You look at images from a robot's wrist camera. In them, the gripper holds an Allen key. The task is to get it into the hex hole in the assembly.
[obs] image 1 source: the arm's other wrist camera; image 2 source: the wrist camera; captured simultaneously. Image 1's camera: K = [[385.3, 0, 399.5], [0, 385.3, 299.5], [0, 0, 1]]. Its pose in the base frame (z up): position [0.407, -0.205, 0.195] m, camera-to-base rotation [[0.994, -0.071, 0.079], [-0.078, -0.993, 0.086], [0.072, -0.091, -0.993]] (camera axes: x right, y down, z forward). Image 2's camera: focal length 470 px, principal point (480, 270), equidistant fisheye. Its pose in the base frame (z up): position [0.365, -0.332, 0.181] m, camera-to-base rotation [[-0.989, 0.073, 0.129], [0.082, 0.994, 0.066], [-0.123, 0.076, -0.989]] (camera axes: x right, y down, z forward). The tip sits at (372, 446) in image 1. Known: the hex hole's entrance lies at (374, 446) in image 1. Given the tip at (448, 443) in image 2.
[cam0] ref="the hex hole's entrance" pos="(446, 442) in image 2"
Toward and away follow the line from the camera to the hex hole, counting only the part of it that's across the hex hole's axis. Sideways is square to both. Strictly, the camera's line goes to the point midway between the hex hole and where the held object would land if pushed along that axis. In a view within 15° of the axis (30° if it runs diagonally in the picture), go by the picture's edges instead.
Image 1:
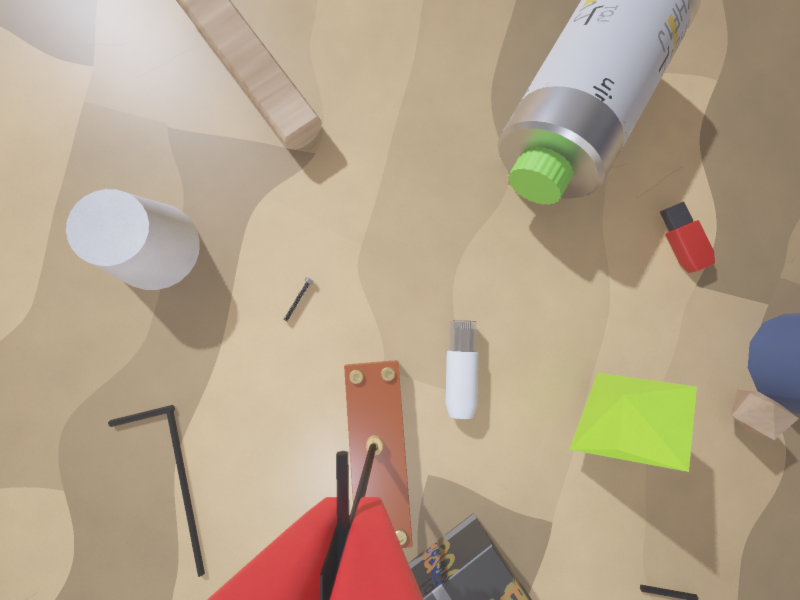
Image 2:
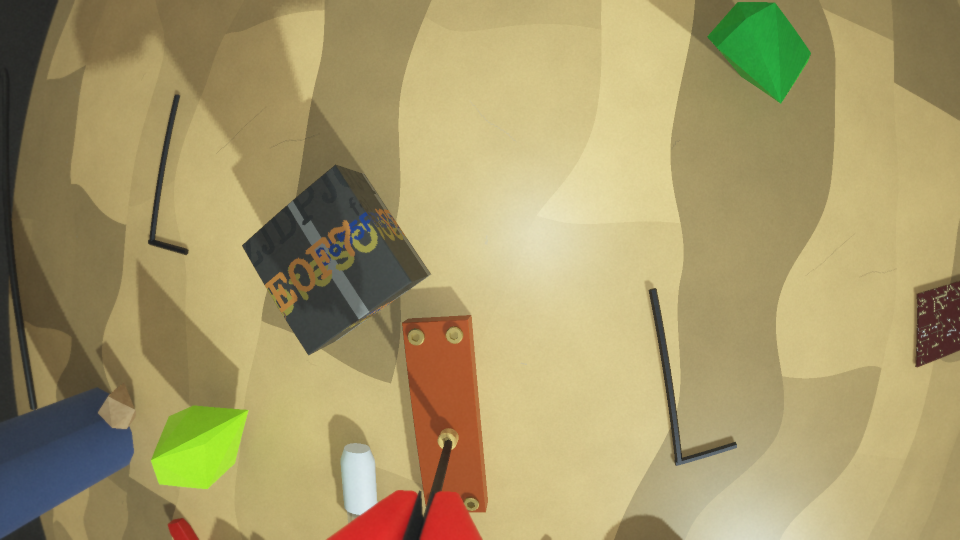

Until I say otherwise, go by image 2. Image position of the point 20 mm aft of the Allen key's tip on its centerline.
(443, 463)
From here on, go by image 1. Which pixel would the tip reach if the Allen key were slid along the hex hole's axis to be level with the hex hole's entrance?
(372, 446)
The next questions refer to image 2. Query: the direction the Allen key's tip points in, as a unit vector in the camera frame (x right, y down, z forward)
[0.03, 0.01, 1.00]
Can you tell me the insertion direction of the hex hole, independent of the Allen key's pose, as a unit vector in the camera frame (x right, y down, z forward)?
[0.12, -0.08, 0.99]
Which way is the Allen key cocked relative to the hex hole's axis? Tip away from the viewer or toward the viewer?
Away
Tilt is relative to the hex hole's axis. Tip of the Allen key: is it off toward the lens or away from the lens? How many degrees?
Away from the lens, 7°
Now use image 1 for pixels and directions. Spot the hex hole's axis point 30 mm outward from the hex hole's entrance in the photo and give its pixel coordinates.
(375, 470)
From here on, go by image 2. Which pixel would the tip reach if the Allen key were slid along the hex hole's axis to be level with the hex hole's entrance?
(448, 442)
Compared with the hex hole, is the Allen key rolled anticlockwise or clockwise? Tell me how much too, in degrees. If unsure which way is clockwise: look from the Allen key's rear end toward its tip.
Unclear from this view: somewhere between 21° clockwise and 10° anticlockwise. I'd look again from closer, or from another side.
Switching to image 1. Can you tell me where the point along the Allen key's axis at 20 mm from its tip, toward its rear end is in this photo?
(368, 465)
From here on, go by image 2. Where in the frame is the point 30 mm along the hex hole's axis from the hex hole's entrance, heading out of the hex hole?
(429, 479)
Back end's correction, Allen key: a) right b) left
b
